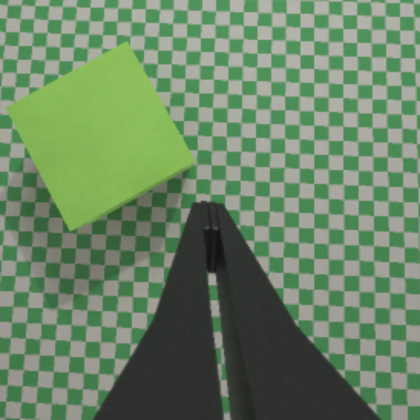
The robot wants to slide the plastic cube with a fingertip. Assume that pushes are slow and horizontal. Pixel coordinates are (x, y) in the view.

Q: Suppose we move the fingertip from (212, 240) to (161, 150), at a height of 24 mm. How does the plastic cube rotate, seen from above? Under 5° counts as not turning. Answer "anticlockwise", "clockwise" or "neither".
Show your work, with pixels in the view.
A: In the view, it goes mostly up.
The center of mass is at (109, 141).
The push's line passes right of the center of mass.
Pushing up, right of the center of mass, turns it counterclockwise.
Answer: anticlockwise
